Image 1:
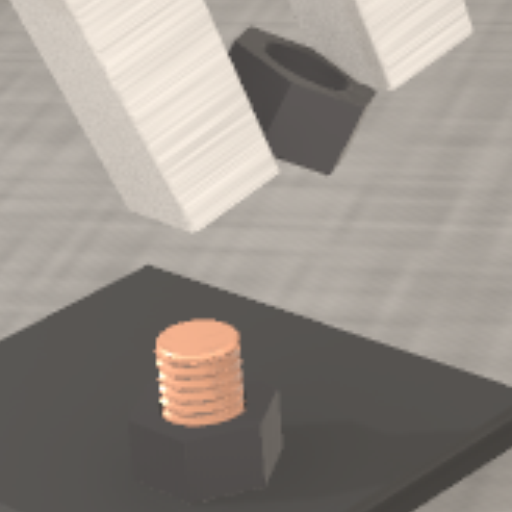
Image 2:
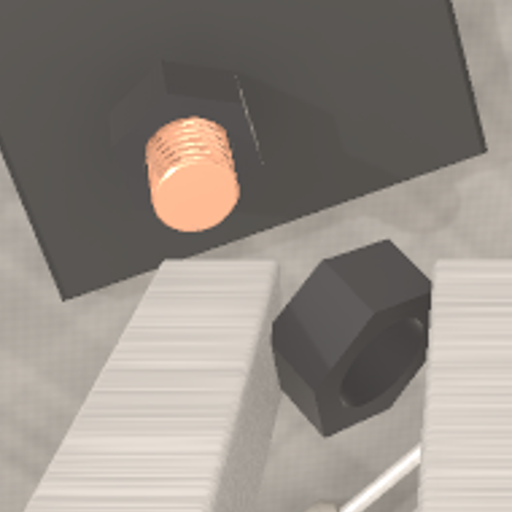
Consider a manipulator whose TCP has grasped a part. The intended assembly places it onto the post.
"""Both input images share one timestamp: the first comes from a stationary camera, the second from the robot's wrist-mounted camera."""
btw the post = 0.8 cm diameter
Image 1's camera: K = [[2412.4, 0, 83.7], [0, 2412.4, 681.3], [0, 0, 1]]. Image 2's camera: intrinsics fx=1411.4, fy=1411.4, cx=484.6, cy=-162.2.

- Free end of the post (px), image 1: (196, 337)
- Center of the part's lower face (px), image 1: (273, 135)
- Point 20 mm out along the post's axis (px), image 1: (177, 132)
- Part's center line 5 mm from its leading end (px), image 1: (297, 84)
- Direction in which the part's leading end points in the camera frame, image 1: [-0.40, 0.78, 0.48]
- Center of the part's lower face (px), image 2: (330, 308)
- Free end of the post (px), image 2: (196, 197)
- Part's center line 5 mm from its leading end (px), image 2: (368, 348)
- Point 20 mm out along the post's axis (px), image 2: (221, 340)
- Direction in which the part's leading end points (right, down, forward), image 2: [-0.68, -0.46, 0.58]
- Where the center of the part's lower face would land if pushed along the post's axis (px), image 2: (296, 191)
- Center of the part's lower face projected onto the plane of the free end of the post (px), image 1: (285, 309)
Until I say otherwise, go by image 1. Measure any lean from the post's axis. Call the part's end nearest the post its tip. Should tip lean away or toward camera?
away
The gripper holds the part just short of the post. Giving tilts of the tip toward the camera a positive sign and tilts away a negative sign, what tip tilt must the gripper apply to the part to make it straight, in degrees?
-3.7°
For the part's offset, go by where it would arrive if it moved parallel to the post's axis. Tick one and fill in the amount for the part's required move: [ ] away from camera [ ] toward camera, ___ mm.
Toward camera, 4.0 mm
